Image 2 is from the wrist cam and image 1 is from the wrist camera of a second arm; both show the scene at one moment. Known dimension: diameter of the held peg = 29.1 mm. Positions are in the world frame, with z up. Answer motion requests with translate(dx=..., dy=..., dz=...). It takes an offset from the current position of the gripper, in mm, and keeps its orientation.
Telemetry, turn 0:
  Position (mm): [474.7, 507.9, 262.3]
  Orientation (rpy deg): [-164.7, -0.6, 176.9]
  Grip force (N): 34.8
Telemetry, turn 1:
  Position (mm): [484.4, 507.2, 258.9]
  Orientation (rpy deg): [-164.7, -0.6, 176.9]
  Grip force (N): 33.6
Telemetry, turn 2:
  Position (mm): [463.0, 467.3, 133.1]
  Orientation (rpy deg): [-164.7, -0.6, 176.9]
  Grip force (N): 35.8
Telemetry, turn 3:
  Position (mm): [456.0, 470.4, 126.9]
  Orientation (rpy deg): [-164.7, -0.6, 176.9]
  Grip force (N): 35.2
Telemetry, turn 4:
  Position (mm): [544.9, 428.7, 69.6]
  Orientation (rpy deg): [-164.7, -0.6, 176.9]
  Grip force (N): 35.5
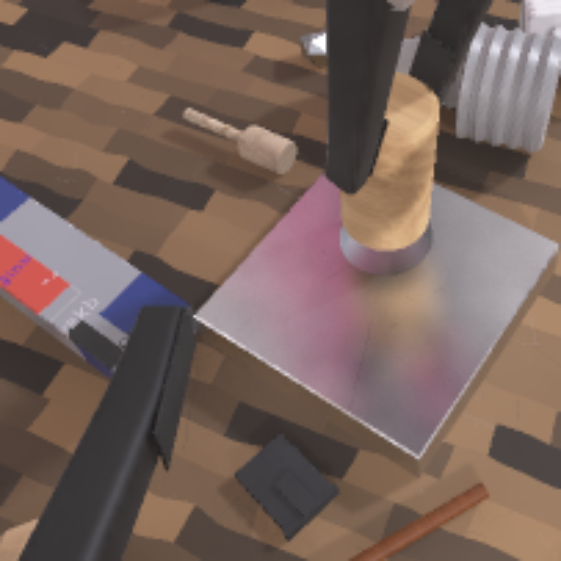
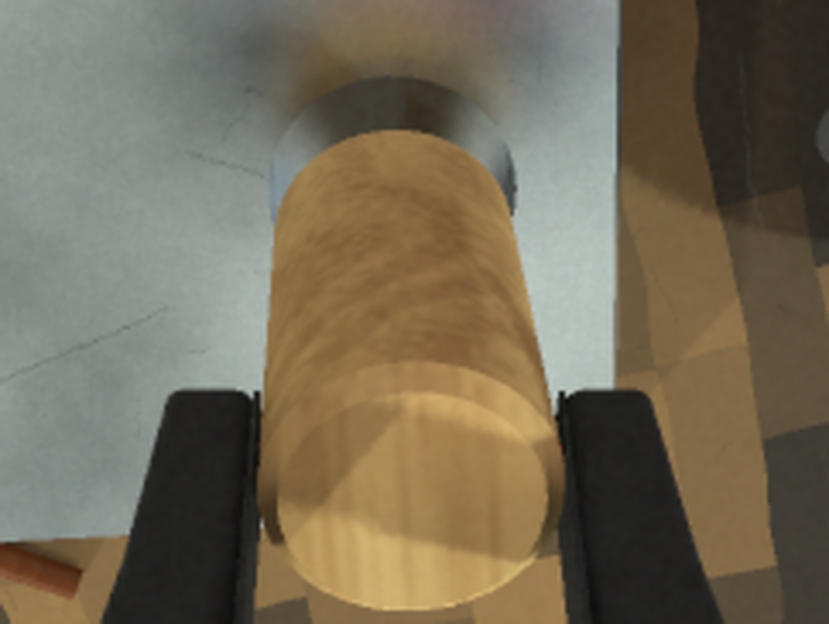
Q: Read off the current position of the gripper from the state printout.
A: [544.9, 428.7, 69.6]
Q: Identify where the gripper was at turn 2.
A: [463.0, 467.3, 133.1]
